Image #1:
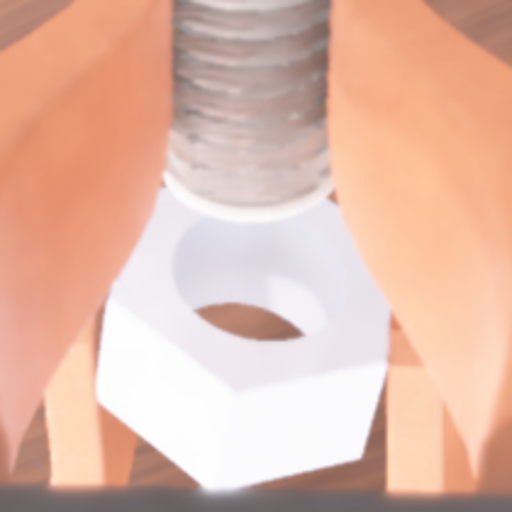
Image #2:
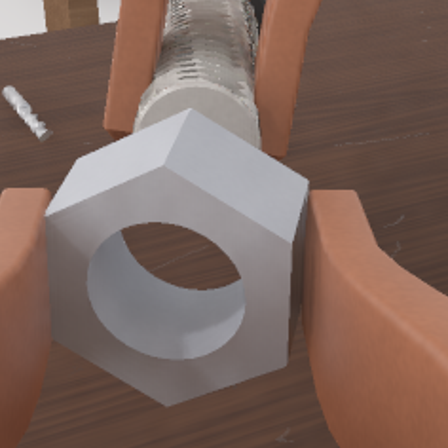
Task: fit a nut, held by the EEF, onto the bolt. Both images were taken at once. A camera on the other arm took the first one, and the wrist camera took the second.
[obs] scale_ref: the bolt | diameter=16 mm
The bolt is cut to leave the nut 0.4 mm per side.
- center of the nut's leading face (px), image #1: [260, 271]
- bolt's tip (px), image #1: [251, 169]
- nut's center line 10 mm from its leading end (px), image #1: [245, 343]
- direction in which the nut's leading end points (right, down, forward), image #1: [0.14, -0.80, -0.58]
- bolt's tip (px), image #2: [196, 144]
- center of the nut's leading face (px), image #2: [191, 227]
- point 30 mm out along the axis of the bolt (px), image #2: [186, 250]
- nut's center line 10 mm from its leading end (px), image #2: [172, 274]
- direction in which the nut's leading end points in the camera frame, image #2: [0.21, -0.49, 0.84]
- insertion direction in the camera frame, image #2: [0.05, -0.40, 0.91]
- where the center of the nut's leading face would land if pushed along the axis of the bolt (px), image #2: [196, 177]
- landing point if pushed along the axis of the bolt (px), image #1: [259, 141]
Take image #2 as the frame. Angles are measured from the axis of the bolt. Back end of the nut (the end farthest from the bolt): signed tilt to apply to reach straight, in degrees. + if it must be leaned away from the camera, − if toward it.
-7°
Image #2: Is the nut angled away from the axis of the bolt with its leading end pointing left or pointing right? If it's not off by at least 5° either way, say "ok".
right
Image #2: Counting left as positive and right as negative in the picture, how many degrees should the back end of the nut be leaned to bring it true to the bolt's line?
-9°
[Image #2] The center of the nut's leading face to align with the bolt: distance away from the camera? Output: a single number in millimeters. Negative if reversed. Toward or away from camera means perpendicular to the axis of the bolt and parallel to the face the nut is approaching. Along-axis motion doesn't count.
-4.3
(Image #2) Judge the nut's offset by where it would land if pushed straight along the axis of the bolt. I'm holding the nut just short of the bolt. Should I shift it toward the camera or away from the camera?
I should shift it toward the camera.
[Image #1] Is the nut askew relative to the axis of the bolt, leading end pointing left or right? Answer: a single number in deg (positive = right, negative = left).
8
